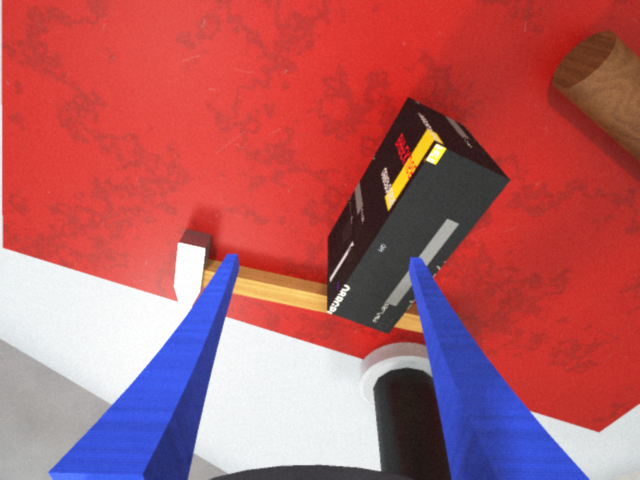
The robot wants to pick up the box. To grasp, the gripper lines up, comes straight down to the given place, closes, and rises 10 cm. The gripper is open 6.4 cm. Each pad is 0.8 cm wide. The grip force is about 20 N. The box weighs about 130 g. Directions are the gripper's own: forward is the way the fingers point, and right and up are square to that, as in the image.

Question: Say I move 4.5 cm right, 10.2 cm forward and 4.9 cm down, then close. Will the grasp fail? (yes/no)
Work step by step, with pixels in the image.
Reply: Open fingertips: (344, 229) and (444, 231)
Their height above the table: 6.2 cm
Way in: clear.
The fingers overlap it by 2.8 cm from their tips.
Width at the pads: 5.4 cm
Once gripped, the pads press on it about 20° from head-on.
Weight: about 130 g
Center of mass: (398, 215), 0.2 cm horizontally from the middle of where it's gripped
The pads can hold that.
Answer: no
